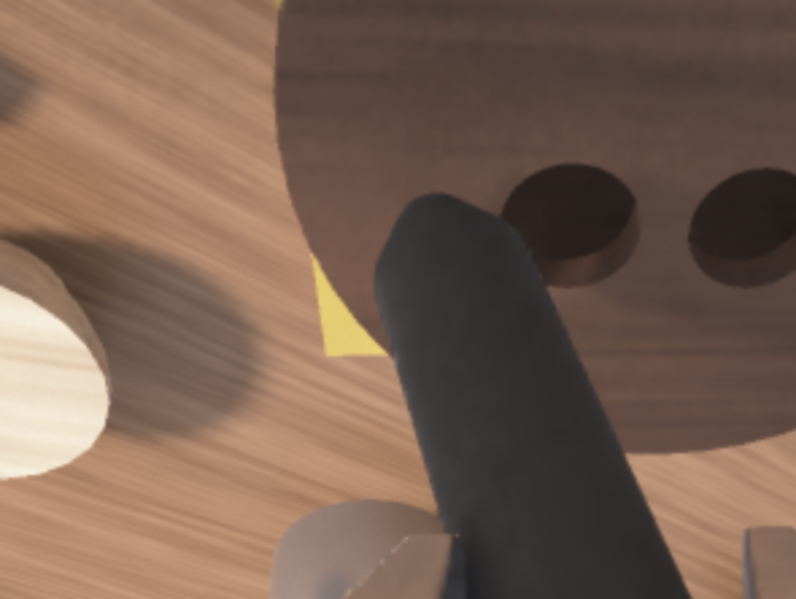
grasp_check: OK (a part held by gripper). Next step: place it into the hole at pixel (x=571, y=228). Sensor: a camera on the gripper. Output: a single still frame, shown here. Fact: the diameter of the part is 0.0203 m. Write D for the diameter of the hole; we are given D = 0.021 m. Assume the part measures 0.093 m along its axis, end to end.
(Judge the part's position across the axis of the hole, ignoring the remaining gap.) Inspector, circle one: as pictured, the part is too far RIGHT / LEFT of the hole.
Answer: Left
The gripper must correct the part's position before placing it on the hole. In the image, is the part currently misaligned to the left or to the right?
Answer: To the left
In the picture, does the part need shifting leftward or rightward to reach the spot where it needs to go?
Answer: It needs shifting rightward.
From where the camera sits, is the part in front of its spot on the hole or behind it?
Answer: in front
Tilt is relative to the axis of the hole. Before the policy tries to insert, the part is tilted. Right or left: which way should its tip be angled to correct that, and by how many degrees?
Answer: Right, 10 degrees
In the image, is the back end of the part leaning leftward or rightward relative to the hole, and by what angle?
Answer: Rightward, 10°
